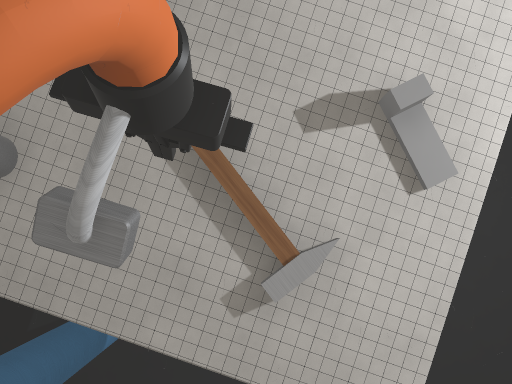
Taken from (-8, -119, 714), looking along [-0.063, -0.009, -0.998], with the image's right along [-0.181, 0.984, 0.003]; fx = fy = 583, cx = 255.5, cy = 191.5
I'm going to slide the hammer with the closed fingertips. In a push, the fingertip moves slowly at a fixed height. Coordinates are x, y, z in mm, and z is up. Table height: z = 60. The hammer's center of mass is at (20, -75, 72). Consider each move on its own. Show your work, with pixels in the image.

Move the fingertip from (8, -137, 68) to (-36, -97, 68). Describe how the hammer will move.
Center of mass: (289, 260)
Path: (236, 239) to (278, 207)
Looking along the push, its line passes 54 mm left of the center of mass.
Pushing on the left turns it clockwise.
Answer: It slides, and turns clockwise by about 35° (seen from above).

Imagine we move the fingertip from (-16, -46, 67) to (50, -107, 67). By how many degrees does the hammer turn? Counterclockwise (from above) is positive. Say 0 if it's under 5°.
Center of mass: (289, 260)
Path: (320, 233) to (255, 282)
Looking along the push, its line passes 3 mm right of the center of mass.
The fingertip meets that side 74° from head-on, so it slides along it, and the force ends up right of the center of mass.
That turns it counterclockwise.
Answer: 45

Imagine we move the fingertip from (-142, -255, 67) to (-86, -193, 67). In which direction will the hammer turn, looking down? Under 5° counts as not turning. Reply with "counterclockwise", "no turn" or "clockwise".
Center of mass: (289, 260)
Path: (157, 89) to (202, 147)
Looking along the push, its line passes 1 mm left of the center of mass.
That leaves almost no lever to turn it.
Answer: no turn
